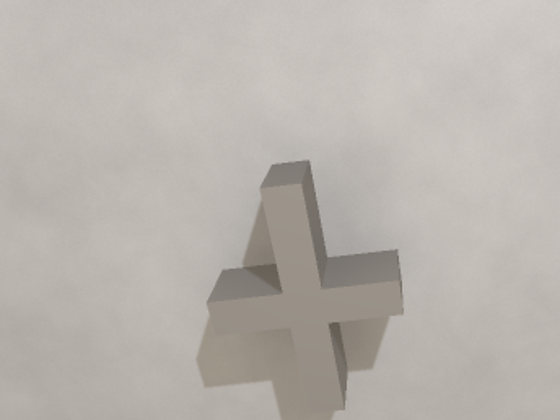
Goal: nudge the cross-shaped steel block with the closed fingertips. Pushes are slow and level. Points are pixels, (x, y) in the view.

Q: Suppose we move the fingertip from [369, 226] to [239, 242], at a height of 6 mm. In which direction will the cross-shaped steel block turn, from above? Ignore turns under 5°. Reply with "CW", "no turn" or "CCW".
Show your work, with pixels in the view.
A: In the view, it goes mostly left.
The center of mass is at [309, 291]. Projected to the push's height, it's at [311, 281].
The push's line passes above the center of mass.
Pushing left, above the center of mass, turns it counterclockwise.
Answer: CCW
